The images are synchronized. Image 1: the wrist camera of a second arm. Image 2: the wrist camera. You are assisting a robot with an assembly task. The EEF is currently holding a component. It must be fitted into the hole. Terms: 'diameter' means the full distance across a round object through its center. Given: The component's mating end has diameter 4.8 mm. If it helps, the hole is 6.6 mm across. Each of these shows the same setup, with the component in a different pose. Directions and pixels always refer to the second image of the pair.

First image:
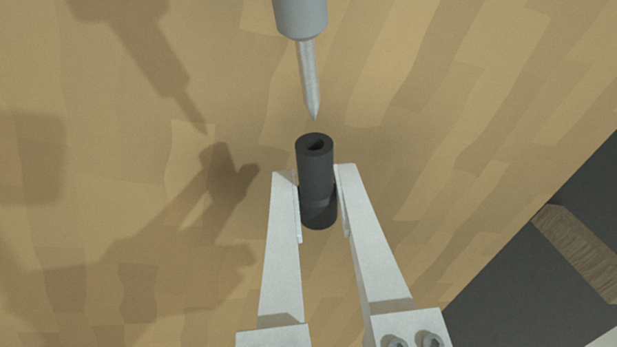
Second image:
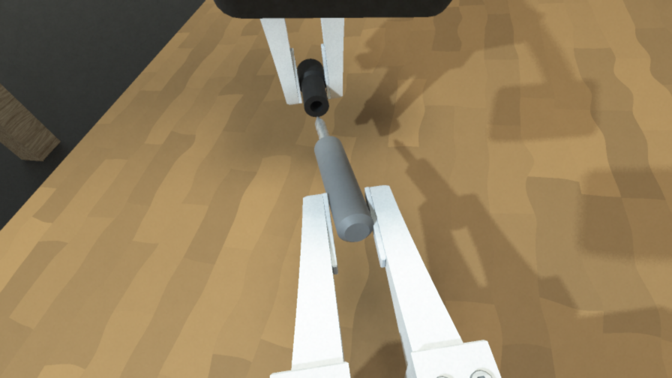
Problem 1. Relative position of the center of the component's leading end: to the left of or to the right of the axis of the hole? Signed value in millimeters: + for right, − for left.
0

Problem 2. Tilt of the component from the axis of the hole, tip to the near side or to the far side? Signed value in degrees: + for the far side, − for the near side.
8
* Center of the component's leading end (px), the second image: x=317, y=117
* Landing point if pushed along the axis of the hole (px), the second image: x=315, y=105

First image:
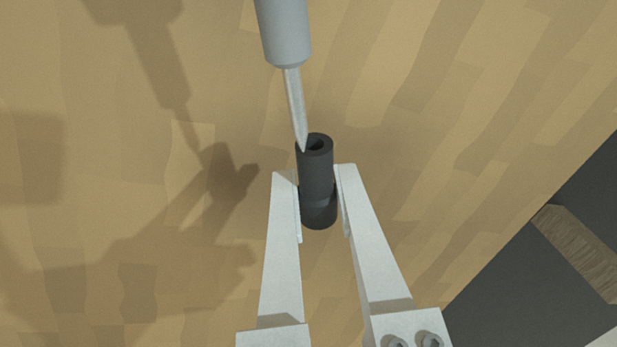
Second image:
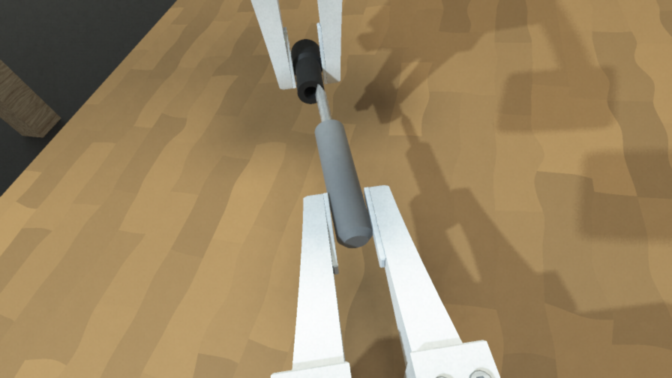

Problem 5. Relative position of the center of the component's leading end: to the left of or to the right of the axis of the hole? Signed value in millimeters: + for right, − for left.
4

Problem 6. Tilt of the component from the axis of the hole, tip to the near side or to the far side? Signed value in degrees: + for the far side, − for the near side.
-4
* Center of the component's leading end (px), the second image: x=318, y=84
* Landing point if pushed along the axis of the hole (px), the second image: x=318, y=83

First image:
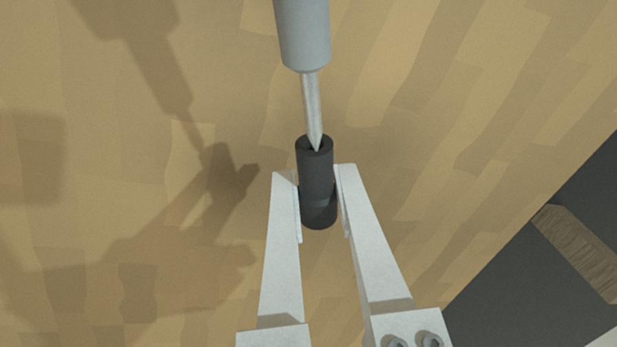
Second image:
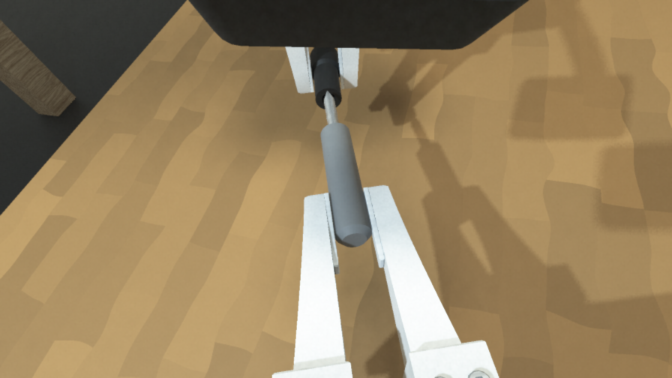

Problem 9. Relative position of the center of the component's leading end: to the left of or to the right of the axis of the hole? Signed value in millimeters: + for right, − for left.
0

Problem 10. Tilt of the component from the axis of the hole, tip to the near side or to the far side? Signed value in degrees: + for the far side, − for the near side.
2
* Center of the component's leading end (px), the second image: x=327, y=91
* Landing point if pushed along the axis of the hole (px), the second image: x=327, y=88
